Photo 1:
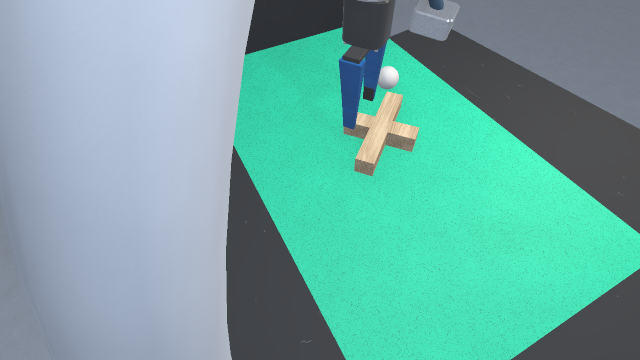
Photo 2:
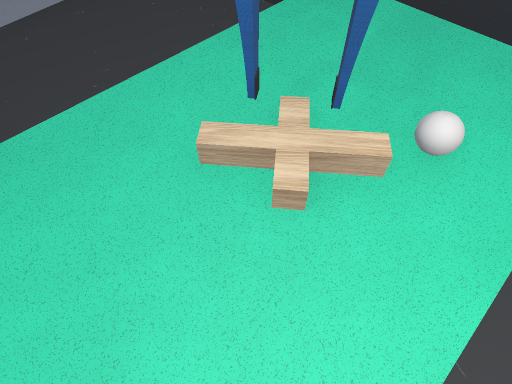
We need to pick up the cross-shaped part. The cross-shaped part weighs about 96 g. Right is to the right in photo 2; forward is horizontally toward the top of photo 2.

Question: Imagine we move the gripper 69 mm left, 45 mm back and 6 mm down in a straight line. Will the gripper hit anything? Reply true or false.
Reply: false
